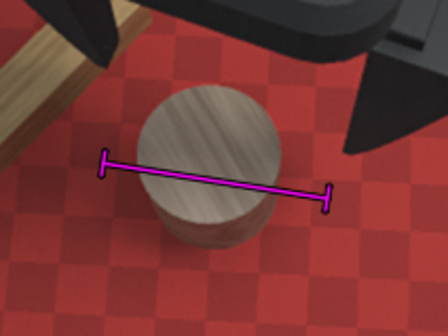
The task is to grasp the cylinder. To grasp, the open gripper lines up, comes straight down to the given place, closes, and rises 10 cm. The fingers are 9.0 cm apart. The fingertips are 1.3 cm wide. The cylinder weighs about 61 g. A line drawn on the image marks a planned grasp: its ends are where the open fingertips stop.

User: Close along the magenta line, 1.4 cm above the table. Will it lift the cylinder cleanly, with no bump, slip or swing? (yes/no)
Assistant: yes
